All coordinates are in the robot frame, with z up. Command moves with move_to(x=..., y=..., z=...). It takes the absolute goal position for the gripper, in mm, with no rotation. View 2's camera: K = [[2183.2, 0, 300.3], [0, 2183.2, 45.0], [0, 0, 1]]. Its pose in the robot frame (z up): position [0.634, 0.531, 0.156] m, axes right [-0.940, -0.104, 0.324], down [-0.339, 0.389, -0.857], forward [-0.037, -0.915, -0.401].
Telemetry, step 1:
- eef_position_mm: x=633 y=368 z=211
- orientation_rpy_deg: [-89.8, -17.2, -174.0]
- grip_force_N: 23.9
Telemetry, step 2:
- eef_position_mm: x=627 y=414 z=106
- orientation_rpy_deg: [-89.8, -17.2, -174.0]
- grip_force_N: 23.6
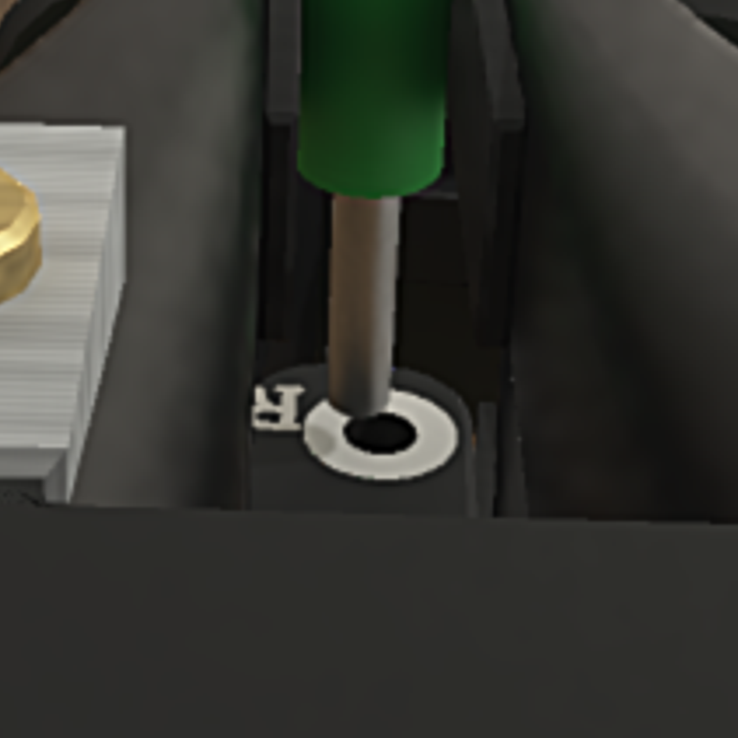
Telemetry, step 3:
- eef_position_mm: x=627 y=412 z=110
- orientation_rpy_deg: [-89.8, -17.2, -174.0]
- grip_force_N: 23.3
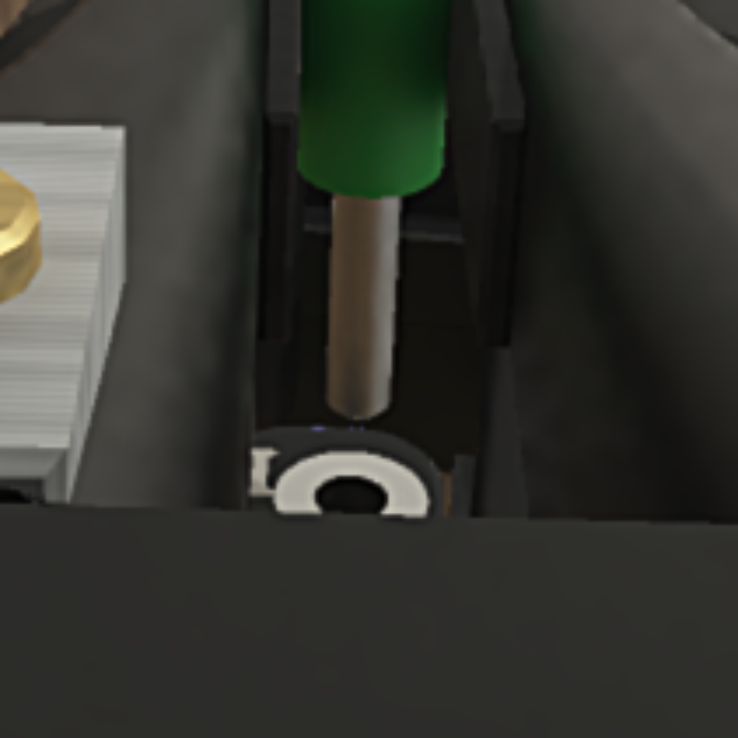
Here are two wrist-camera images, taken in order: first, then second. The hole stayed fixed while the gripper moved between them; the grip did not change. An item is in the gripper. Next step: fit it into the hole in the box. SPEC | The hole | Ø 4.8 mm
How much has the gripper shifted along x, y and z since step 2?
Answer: x=0 y=-2 z=4
